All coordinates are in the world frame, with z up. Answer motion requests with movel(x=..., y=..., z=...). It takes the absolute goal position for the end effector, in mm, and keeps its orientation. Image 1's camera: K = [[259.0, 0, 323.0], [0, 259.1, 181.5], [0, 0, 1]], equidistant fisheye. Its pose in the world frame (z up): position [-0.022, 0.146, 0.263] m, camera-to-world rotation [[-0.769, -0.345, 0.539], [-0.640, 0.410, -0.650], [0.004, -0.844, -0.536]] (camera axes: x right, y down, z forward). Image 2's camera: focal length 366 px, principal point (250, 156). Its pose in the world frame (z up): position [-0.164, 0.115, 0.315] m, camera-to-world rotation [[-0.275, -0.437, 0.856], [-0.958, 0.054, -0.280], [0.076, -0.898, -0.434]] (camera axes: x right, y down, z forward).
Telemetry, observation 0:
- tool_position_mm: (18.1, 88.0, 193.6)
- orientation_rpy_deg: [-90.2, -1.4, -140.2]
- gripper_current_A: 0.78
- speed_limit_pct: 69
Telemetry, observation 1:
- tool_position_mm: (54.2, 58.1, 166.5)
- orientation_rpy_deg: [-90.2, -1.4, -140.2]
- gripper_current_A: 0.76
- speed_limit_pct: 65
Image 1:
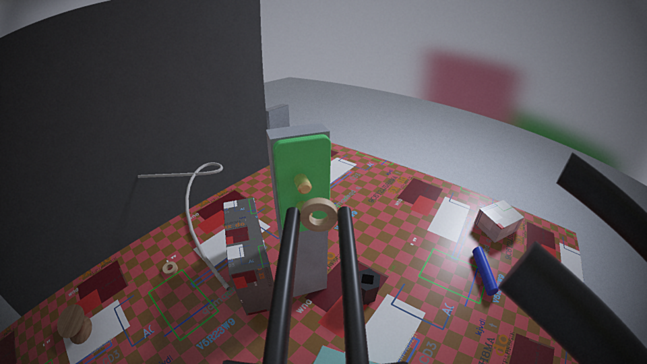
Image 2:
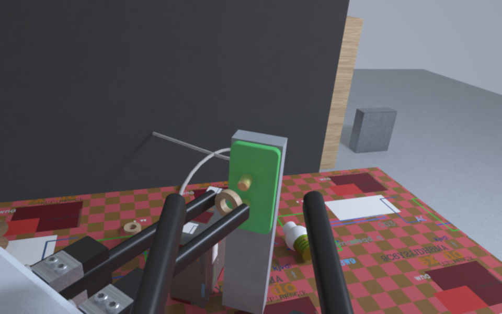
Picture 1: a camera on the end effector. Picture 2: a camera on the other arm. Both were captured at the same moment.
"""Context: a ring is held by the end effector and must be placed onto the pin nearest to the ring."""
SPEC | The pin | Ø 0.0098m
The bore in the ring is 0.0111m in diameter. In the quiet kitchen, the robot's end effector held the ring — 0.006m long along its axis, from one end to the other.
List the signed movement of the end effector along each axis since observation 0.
(36.1, -29.9, -27.1)

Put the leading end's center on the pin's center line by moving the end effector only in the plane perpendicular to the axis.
movel(x=54.0, y=57.8, z=163.5)

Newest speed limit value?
65%
